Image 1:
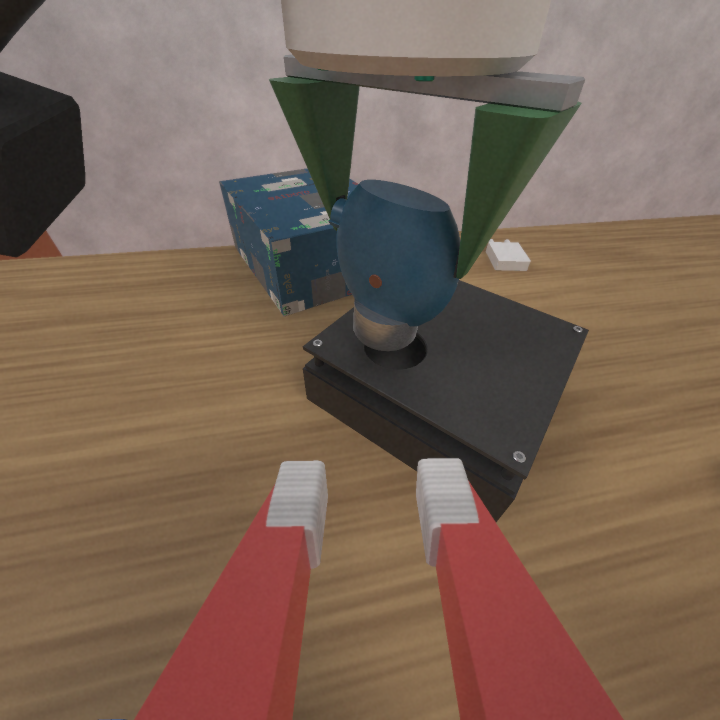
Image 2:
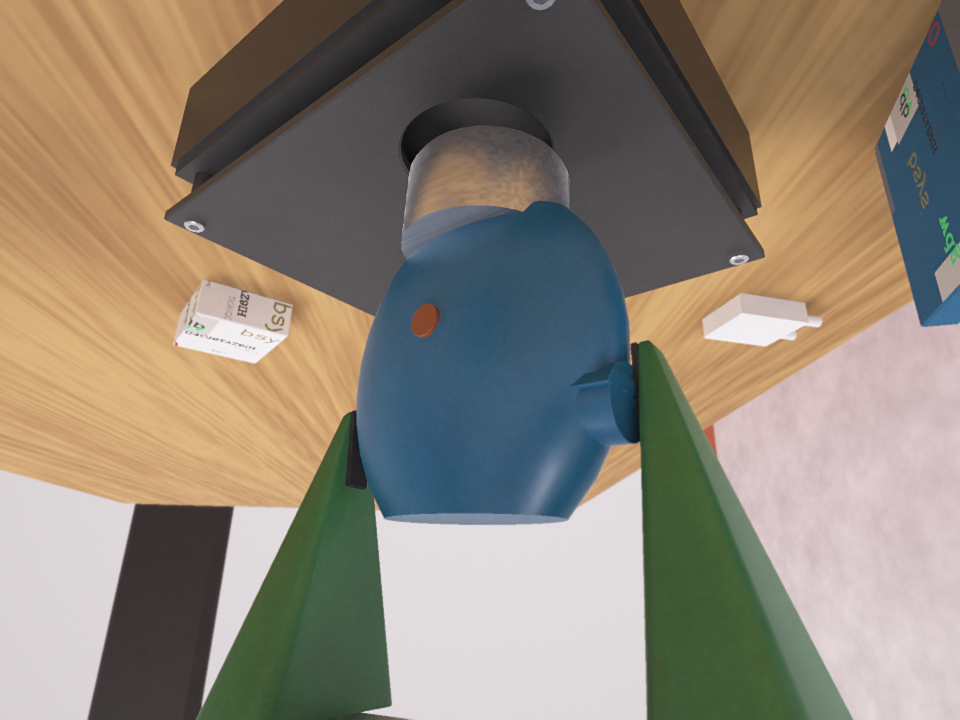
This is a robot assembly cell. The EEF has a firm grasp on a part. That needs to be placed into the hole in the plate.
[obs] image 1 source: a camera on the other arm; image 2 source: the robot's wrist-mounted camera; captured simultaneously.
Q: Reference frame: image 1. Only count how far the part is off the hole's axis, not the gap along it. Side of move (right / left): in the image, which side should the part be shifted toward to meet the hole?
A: Right
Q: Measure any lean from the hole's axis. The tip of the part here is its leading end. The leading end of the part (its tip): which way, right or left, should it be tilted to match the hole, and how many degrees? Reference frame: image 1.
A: Right, 1.9°
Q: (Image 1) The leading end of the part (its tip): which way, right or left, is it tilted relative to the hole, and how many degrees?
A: Left, 1.9°
